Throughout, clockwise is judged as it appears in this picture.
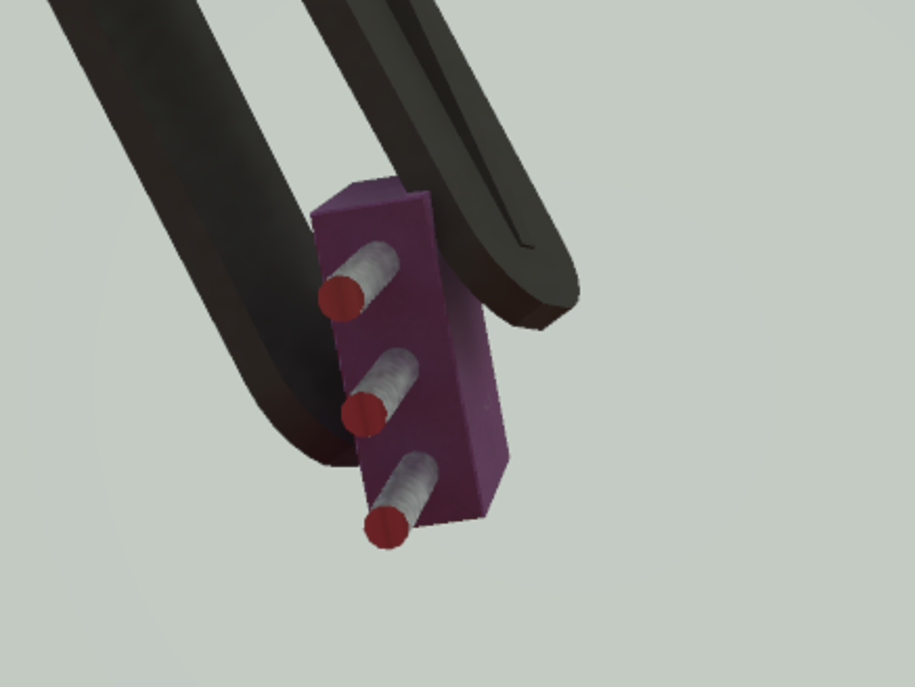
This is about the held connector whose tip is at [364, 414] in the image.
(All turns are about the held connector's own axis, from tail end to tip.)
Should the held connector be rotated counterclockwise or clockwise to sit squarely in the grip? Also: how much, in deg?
Counterclockwise, 28.9°
